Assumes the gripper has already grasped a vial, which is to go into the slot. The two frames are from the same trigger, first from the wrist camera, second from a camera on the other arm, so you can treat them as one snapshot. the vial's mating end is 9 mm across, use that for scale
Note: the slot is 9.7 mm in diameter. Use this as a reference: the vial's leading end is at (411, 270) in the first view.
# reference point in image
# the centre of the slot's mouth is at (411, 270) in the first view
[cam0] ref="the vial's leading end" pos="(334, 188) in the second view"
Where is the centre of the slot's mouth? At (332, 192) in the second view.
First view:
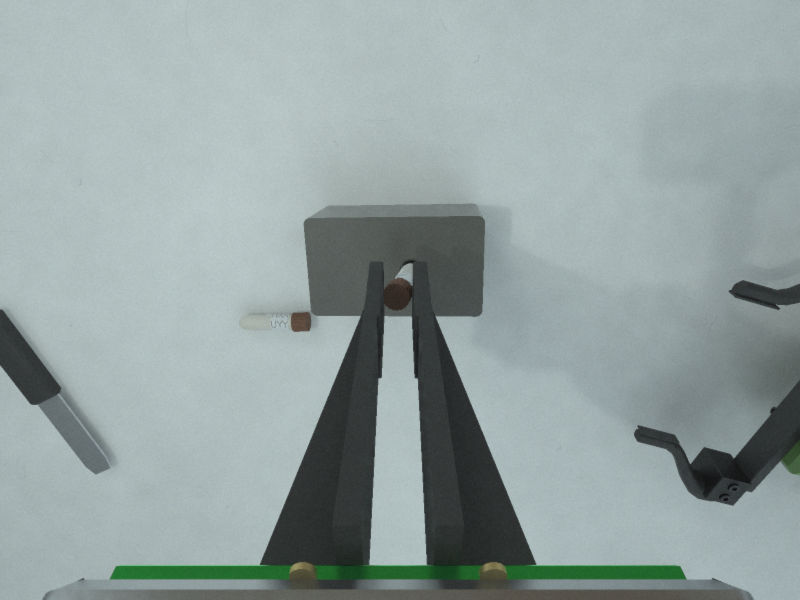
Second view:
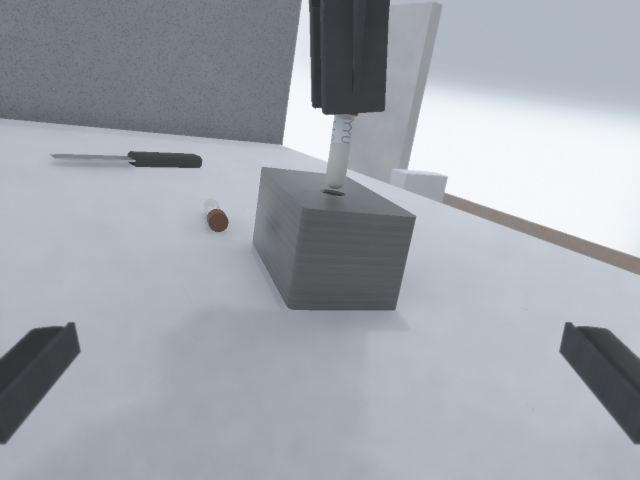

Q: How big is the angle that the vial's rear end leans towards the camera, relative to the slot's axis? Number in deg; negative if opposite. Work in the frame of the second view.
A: -5

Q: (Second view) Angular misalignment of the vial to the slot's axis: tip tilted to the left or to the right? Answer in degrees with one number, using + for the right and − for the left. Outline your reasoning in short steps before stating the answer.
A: Tip at (334, 188)
30 mm back along its center line: (344, 120)
If it were straight, that would be at (345, 120)
The difference has a component of 1.7 px to the left
At about 2.32 px/mm, that's 1.7 / 2.32 = 0.7 mm
Its rear end leans asin(0.7 / 30) = 1° that way, so its tip points to the right
Final answer: 1
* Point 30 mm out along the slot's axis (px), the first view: (407, 289)
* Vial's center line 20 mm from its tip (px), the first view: (404, 282)
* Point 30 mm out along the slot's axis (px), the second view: (344, 124)
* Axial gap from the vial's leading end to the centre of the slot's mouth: 1.7 mm
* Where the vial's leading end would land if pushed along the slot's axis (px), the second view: (333, 192)
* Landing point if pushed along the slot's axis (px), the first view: (411, 269)
